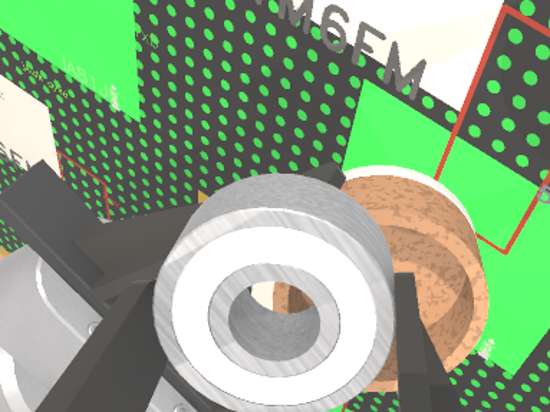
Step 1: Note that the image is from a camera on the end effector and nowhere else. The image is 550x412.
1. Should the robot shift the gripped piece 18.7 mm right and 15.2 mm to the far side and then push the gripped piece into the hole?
Not yet. Swing the gripped piece's rear end 5° to the far side, pivoting on its leading end. Then make that move, and push it straight in.
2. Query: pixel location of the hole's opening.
(380,308)
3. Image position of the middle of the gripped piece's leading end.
(285,277)
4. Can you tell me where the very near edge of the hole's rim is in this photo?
(392,225)
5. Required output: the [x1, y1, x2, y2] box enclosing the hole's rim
[287, 225, 473, 381]
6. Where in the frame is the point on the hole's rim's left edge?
(287,299)
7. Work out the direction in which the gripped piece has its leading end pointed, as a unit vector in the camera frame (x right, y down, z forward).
[0.00, -0.47, 0.88]
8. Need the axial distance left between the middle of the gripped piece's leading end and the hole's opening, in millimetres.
16.4 mm
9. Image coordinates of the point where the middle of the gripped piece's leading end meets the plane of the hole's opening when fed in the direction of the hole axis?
(294,234)
